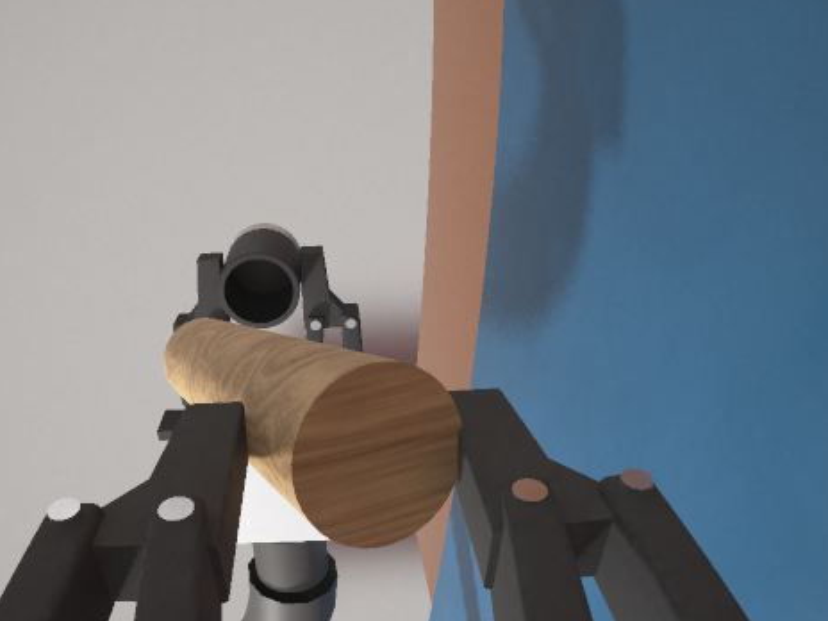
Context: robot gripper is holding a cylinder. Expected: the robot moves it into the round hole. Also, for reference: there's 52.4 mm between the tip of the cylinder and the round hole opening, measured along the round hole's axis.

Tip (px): (205, 360)
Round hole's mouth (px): (258, 291)
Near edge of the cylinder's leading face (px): (209, 318)
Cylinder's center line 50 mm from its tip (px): (245, 382)
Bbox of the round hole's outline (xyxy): [223, 259, 293, 323]
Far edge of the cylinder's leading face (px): (201, 401)
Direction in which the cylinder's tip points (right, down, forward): [-0.36, -0.14, 0.92]
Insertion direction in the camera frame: [0.00, -0.52, 0.85]
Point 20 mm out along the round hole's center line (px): (254, 313)
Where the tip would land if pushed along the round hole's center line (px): (224, 295)

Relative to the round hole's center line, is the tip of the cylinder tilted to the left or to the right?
Left

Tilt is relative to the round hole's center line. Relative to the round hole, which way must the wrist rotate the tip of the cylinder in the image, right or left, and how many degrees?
Right, 15 degrees

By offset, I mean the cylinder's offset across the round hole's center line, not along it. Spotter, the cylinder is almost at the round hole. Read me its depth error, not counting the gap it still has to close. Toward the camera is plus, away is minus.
-5.0 mm

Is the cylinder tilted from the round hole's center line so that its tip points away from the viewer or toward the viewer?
Away

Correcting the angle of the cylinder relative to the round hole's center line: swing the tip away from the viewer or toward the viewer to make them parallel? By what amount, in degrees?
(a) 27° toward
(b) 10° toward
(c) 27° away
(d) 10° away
a
